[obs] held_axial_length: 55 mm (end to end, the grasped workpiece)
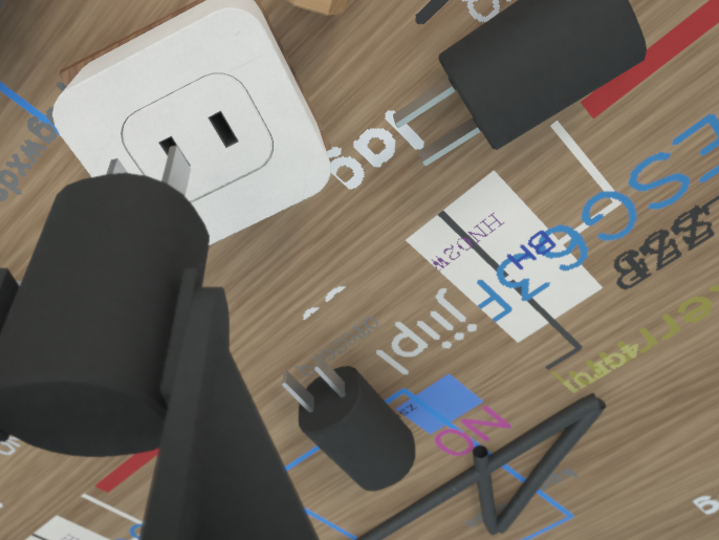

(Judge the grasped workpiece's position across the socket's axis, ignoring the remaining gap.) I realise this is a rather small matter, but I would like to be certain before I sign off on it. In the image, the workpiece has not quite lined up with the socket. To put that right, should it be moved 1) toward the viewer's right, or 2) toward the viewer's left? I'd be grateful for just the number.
1
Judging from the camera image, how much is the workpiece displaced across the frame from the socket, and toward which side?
8.5 mm toward the left
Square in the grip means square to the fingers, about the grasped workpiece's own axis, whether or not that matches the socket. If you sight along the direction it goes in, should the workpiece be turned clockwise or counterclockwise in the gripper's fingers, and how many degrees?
Clockwise, 15 degrees
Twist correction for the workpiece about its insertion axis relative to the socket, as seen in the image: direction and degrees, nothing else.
counterclockwise 9°
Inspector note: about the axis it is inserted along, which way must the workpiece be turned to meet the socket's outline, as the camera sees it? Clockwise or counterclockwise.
counterclockwise
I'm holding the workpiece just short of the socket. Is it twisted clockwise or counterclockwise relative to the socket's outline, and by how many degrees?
Clockwise, 9 degrees.
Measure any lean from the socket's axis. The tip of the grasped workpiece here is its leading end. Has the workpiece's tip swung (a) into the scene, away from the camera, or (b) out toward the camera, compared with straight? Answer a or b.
b
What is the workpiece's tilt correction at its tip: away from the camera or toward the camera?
The tip needs 21° away from the camera.
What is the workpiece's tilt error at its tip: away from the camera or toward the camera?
The tip is off by 21° toward the camera.
